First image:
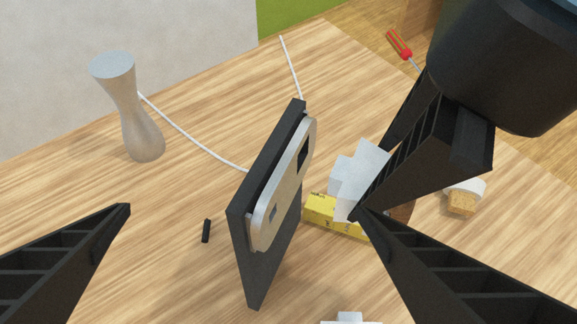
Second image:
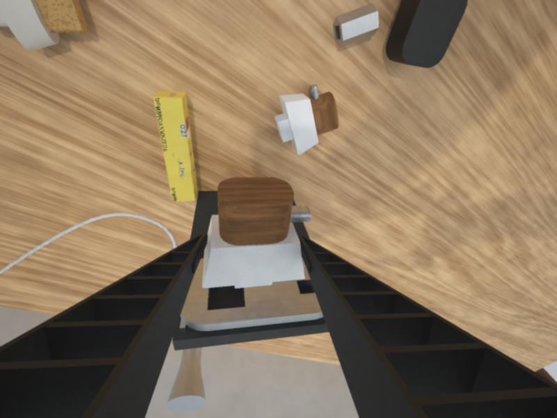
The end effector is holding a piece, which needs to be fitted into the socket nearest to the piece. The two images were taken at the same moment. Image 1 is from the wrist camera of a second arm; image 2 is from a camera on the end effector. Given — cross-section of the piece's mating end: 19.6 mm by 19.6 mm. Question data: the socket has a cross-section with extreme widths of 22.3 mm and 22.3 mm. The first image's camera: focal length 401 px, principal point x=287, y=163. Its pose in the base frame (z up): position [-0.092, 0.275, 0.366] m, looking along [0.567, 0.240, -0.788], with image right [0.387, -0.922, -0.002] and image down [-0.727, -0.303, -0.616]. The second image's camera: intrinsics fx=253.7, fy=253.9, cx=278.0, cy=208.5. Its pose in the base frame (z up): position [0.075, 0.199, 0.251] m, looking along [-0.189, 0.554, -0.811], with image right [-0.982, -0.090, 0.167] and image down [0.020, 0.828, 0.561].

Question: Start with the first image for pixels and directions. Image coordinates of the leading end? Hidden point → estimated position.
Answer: x=332, y=173
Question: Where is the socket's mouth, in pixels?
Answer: x=303, y=154
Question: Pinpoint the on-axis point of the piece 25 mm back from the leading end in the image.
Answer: x=369, y=186
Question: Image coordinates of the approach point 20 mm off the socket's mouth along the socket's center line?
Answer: x=329, y=163
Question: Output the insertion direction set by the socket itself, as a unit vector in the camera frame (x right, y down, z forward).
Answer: [-0.92, -0.30, 0.24]
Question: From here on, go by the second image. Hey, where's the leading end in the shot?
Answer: x=251, y=273
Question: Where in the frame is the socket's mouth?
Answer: x=226, y=293
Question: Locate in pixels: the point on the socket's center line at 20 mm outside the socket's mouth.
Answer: x=225, y=271
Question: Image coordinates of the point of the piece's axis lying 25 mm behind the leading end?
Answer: x=253, y=239
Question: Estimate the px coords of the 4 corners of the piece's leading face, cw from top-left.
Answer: x=233, y=262, x=265, y=259, x=270, y=285, x=235, y=288
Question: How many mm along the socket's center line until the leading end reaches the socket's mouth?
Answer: 26 mm
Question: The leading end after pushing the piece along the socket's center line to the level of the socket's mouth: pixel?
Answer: x=250, y=302
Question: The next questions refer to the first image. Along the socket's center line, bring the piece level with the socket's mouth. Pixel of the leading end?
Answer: x=295, y=161
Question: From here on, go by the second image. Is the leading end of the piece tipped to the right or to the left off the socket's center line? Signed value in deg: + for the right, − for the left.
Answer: 0
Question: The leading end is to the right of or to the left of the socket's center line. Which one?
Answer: right
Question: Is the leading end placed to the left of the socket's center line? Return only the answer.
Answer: no
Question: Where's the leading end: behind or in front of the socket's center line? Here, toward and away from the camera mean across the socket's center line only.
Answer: in front
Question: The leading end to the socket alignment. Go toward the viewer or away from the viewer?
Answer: away
